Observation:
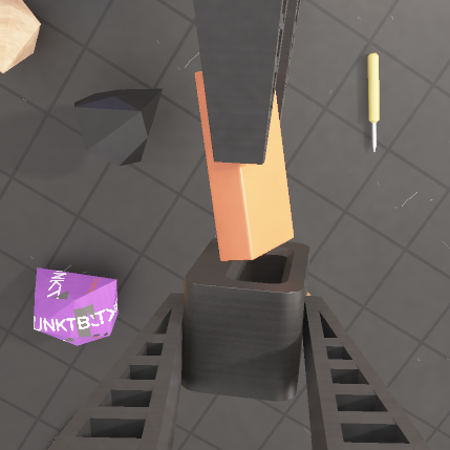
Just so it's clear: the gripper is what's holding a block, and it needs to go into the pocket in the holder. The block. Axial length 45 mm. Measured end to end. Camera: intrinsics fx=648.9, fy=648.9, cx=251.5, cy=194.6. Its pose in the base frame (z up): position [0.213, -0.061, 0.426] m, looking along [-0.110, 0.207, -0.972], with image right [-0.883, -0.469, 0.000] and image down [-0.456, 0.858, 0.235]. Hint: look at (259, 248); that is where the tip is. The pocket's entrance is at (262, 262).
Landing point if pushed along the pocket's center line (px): (258, 271)
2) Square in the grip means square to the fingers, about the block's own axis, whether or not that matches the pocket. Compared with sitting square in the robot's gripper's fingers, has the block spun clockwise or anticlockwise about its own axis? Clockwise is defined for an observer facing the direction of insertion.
Clockwise
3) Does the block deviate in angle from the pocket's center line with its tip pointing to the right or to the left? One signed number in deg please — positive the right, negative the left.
11
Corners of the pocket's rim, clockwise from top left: (248, 245), (288, 249), (279, 281), (232, 277)
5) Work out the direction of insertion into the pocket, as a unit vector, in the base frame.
[-0.42, 0.91, 0.04]
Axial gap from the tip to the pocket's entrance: 0.0060 m
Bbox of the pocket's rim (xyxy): [232, 245, 288, 281]
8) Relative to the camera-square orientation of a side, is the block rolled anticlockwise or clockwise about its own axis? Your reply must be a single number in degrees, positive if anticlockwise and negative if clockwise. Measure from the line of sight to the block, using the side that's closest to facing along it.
-26
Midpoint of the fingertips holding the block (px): (249, 150)
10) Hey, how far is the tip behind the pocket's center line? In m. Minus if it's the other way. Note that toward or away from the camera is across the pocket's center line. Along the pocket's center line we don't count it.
-0.0078
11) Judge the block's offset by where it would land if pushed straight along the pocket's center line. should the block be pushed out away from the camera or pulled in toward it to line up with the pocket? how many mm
pushed out away from the camera, 7.8 mm
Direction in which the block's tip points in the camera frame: [0.13, 0.99, 0.10]
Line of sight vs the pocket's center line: 73 degrees
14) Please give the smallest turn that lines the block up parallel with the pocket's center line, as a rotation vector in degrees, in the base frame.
[-5, -2, -11]
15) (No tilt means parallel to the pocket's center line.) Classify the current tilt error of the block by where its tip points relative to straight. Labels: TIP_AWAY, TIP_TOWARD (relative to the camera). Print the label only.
TIP_TOWARD
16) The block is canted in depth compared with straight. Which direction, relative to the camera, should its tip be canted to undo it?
Away from the camera
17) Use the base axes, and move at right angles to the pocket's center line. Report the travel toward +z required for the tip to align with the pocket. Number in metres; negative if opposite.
-0.0078
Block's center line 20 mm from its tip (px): (249, 171)
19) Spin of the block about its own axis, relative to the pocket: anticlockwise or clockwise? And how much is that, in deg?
Clockwise, 18 degrees
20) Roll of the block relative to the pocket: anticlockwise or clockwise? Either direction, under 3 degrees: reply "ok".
Clockwise
